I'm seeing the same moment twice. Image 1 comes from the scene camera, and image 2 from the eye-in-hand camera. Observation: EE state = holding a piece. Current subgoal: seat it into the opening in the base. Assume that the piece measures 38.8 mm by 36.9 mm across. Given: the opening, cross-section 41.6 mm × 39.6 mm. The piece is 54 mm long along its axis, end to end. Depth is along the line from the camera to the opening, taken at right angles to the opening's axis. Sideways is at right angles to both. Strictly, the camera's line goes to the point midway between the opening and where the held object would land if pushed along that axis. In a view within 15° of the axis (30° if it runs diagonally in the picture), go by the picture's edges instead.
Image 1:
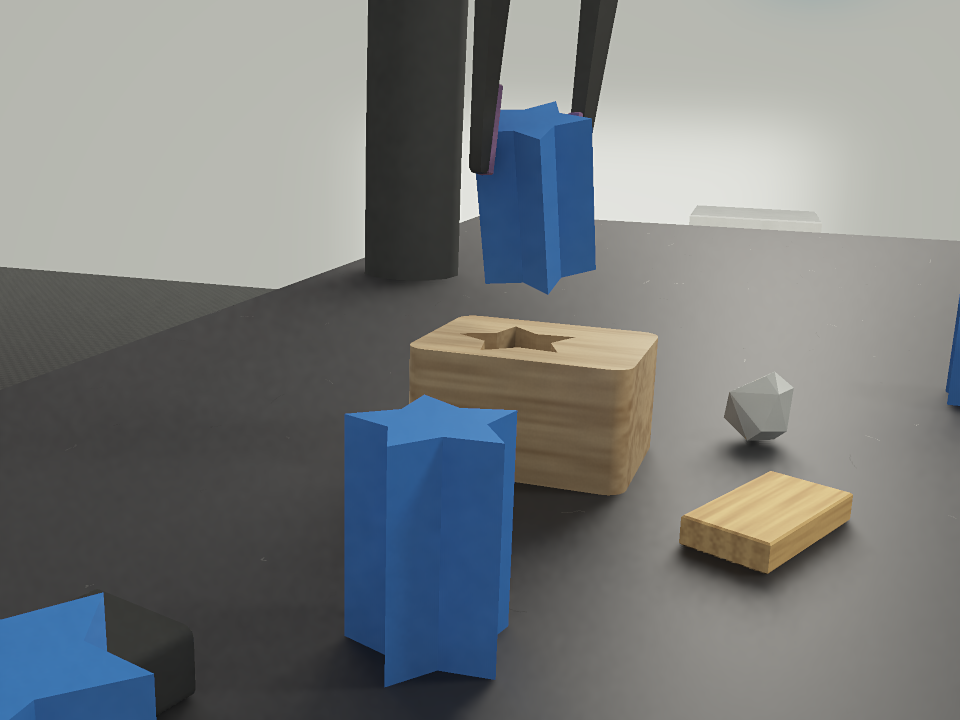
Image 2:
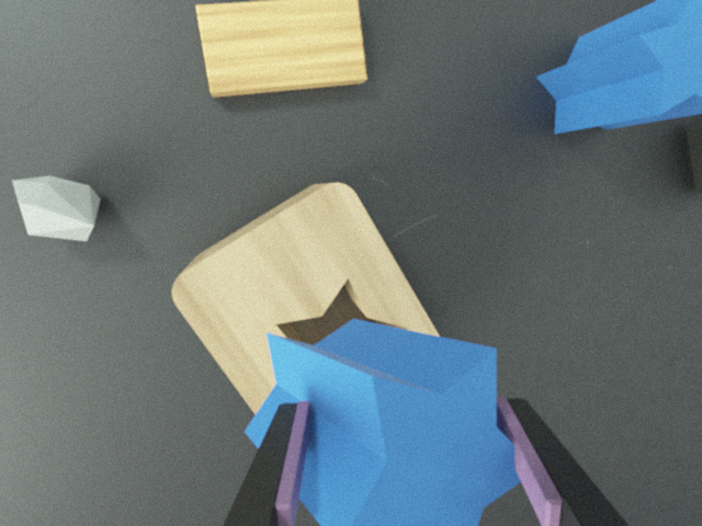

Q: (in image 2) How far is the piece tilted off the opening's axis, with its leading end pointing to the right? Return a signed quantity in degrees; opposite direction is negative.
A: -17.9
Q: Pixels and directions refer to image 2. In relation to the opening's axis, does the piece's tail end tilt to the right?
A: Yes
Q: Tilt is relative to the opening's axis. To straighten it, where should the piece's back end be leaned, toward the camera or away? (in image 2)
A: It should be leaned away from the camera.
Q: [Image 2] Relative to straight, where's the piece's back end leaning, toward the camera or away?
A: It's leaning toward the camera.
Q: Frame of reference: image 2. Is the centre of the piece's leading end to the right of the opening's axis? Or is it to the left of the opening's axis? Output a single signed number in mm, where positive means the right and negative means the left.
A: -10.7
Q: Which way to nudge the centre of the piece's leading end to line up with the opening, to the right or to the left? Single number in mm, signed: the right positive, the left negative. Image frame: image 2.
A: 10.7
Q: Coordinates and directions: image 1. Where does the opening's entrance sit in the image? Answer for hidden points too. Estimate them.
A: (517, 339)
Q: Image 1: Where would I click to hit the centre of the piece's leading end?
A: (537, 269)
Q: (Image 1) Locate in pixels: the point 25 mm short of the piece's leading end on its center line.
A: (533, 202)
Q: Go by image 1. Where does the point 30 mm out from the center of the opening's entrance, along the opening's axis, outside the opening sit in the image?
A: (521, 253)
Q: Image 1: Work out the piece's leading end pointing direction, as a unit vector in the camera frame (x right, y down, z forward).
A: [0.08, 0.86, 0.51]
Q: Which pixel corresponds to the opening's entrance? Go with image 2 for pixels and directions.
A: (342, 347)
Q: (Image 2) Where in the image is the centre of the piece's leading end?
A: (317, 388)
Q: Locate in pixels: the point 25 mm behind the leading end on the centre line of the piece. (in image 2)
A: (362, 415)
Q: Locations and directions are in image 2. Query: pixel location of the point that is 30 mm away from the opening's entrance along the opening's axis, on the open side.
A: (362, 386)
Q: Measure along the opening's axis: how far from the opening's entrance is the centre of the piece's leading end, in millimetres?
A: 23.6 mm
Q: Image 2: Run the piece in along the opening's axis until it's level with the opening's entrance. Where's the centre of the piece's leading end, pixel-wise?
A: (308, 357)
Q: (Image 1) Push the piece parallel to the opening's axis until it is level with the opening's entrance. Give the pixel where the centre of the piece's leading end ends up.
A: (534, 334)
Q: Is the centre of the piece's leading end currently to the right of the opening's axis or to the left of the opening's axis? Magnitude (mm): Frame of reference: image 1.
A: 6.0 mm right
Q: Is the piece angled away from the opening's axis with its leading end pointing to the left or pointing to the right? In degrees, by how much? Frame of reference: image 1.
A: 5.5° right
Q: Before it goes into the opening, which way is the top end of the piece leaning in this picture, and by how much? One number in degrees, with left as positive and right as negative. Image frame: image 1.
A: 5.5°
